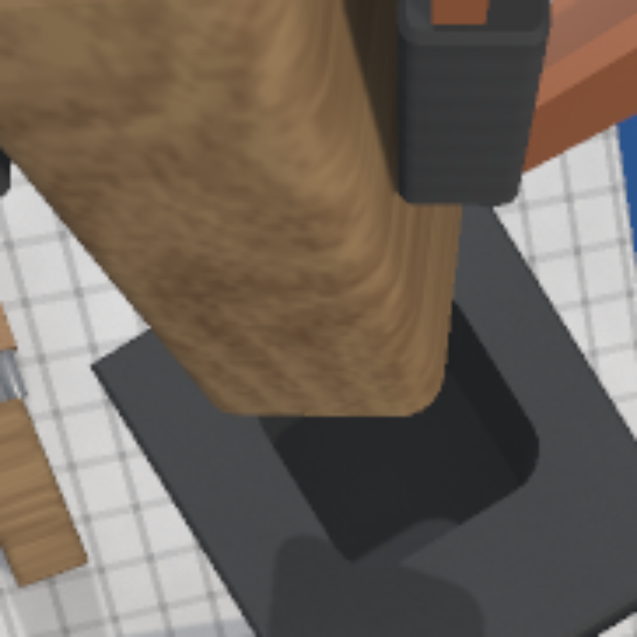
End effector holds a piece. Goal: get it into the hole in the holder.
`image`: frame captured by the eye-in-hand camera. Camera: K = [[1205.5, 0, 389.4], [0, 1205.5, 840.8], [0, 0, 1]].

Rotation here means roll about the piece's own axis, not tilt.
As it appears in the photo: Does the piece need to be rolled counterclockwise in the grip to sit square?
yes
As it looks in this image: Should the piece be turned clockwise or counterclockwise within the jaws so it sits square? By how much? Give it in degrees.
counterclockwise, 6°
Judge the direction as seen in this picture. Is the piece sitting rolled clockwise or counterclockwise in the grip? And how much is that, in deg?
clockwise, 6°
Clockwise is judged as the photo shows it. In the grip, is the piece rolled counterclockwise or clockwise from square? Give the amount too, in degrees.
clockwise, 6°
